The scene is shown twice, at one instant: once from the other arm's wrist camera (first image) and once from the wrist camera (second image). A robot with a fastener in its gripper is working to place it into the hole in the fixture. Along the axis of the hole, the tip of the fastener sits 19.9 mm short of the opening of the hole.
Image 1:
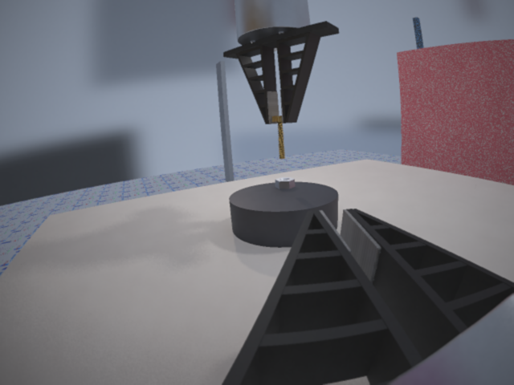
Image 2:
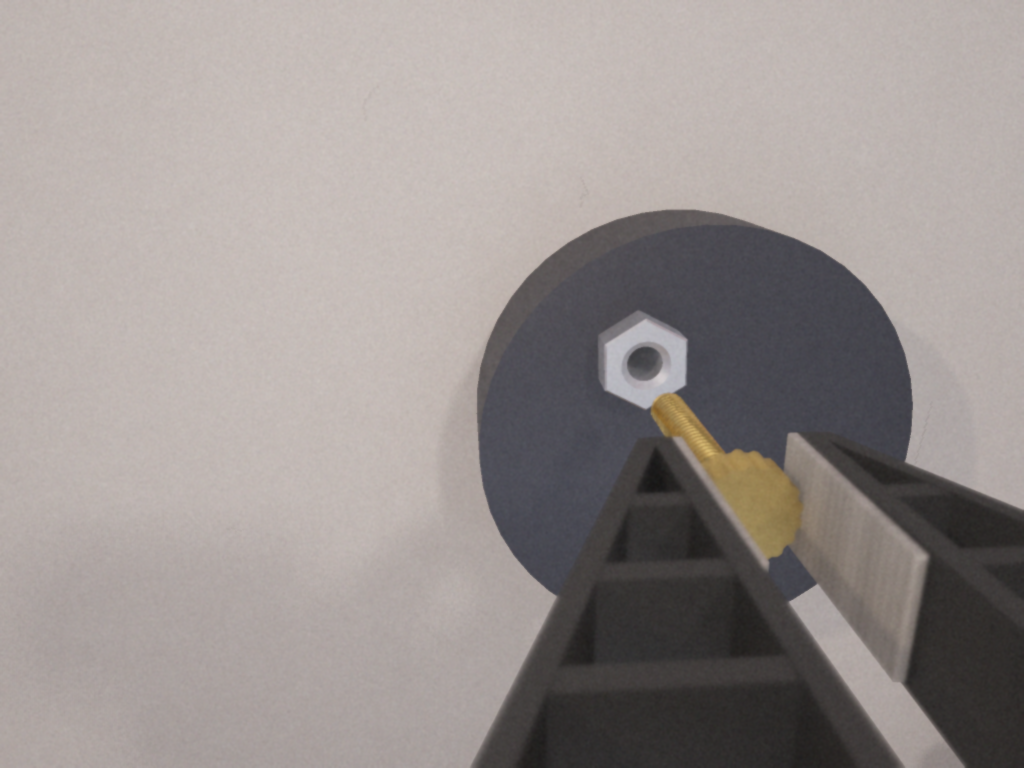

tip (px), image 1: (282, 158)
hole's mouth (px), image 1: (284, 179)
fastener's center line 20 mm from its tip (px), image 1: (280, 137)
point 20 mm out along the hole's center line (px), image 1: (283, 158)
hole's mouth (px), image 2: (646, 366)
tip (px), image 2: (667, 407)
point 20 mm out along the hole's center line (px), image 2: (672, 400)
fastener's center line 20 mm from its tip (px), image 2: (700, 453)
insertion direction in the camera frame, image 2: [-0.06, -0.32, 0.95]
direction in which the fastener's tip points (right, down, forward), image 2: [-0.06, -0.32, 0.95]
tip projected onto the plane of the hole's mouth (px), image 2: (641, 372)
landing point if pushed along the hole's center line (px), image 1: (283, 179)
